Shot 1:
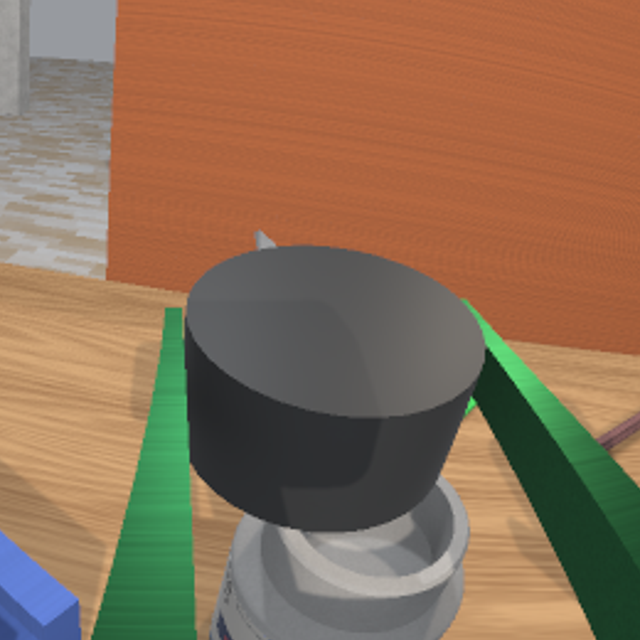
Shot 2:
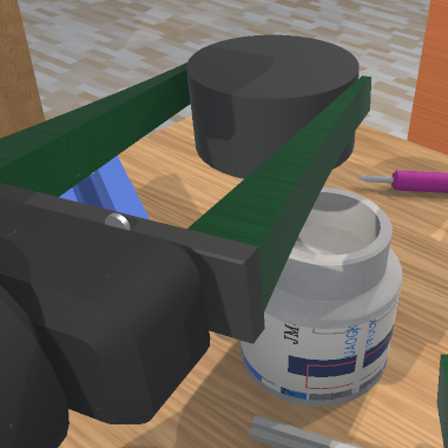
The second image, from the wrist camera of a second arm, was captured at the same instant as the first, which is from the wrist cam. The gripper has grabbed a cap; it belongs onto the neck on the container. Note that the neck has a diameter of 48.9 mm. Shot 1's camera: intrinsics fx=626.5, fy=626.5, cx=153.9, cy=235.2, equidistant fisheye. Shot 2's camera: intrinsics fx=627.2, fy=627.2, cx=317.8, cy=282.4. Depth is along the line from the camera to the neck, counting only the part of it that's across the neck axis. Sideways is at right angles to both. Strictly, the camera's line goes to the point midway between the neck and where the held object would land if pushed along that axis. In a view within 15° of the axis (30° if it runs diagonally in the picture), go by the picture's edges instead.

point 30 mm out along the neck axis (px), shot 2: (331, 146)

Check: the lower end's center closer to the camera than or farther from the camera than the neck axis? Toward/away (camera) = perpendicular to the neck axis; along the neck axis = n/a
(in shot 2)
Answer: farther
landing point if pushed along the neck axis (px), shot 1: (289, 510)

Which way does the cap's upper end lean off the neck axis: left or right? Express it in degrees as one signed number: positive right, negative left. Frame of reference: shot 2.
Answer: -2

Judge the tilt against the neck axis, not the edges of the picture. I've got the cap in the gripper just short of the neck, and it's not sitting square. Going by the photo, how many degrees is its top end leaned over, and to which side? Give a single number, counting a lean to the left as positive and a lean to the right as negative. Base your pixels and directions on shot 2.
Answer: 2°
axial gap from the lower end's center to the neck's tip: 26.0 mm
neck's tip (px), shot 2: (325, 221)
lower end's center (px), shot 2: (275, 141)
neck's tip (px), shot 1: (375, 508)
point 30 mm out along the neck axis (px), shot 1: (414, 412)
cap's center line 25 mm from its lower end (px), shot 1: (336, 324)
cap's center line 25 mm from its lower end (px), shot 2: (273, 69)
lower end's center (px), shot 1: (314, 427)
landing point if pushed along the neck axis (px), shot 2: (274, 205)
